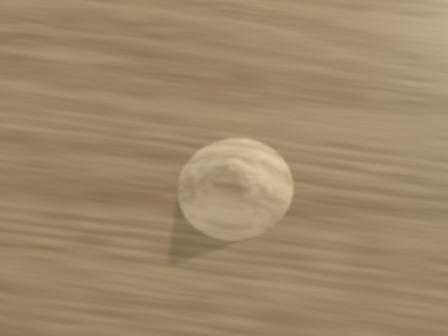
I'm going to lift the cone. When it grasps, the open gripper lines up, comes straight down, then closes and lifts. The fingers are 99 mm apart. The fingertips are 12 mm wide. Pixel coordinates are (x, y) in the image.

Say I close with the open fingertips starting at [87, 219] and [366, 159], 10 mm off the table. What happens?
It slips out of the fingers as they lift.
